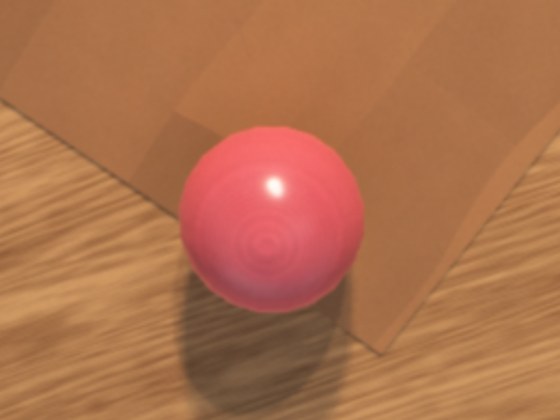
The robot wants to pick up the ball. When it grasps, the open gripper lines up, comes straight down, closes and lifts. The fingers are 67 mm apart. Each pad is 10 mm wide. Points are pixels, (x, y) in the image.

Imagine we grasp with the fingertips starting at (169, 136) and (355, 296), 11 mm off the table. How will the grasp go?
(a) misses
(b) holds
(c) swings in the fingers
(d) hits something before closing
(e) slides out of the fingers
b
